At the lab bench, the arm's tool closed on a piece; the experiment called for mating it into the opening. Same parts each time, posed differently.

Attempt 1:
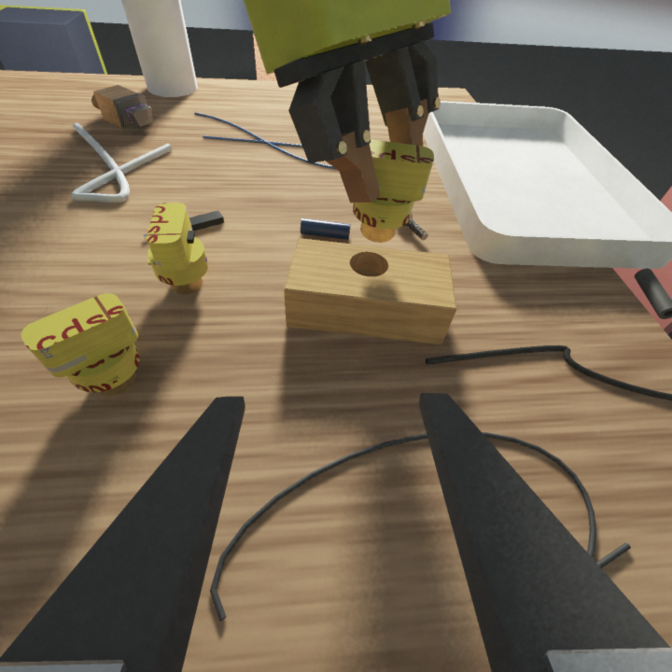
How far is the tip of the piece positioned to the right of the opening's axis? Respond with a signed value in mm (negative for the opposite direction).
1.7
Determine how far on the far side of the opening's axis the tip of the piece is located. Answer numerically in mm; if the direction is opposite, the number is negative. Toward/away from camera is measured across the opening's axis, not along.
10.0
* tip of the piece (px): (377, 231)
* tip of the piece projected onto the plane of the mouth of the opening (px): (373, 253)

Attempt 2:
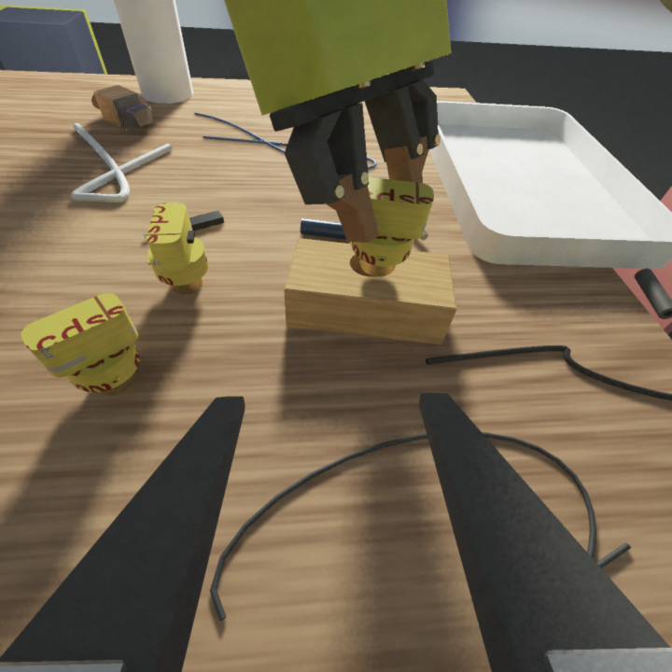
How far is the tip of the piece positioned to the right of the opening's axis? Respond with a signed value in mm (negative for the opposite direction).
4.6
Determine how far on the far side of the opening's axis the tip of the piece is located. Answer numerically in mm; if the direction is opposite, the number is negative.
-6.5
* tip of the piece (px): (377, 264)
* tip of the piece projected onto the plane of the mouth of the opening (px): (376, 272)

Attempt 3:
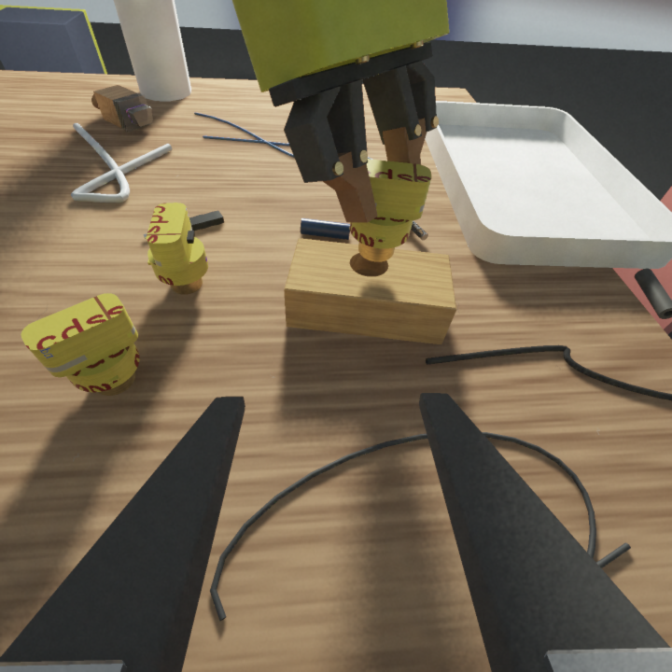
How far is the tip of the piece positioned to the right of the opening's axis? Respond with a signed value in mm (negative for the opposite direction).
2.4
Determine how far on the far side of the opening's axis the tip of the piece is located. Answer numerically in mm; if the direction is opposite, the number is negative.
-1.6
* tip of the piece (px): (375, 251)
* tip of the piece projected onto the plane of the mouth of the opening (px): (373, 266)
